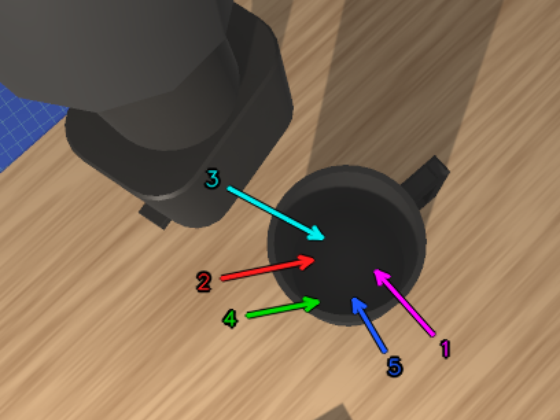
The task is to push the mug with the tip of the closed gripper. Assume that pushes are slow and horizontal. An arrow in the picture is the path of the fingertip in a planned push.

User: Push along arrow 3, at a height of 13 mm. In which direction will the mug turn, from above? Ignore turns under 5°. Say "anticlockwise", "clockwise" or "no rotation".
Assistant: no rotation
